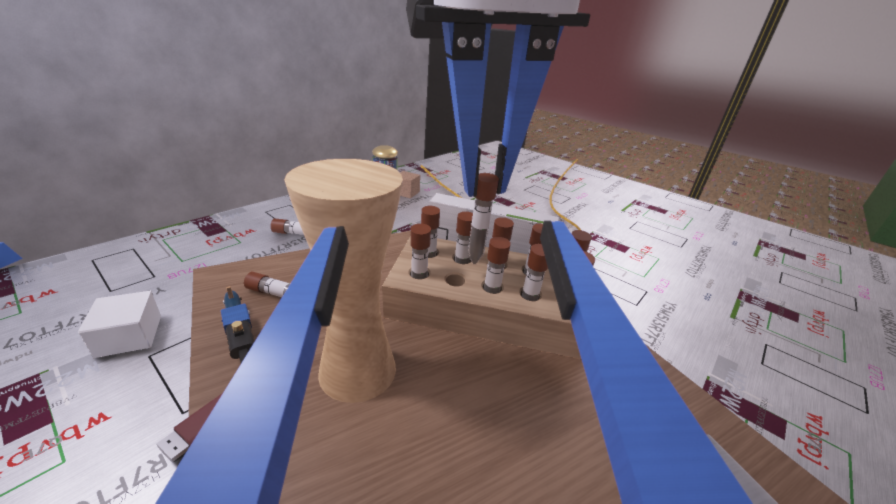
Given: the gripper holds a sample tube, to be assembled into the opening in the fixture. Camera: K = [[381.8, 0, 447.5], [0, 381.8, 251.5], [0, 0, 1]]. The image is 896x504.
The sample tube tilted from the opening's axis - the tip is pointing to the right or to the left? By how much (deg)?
1° left

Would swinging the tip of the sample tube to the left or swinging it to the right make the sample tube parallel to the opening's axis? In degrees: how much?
1° right

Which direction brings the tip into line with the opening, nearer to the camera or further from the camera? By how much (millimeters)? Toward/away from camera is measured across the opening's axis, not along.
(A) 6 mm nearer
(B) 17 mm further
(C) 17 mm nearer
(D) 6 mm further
A

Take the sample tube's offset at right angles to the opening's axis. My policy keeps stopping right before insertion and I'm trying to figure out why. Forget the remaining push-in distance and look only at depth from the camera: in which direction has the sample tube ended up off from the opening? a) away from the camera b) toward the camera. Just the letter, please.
a

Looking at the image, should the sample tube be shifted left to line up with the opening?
Yes

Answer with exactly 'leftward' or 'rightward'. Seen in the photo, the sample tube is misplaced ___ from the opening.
rightward

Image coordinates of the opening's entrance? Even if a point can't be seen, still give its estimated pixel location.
(455, 279)

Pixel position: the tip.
(474, 264)

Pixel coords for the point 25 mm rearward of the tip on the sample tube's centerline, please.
(478, 236)

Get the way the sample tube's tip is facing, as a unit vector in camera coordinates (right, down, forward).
[-0.08, 0.81, 0.59]

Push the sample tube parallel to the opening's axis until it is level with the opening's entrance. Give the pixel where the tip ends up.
(472, 275)
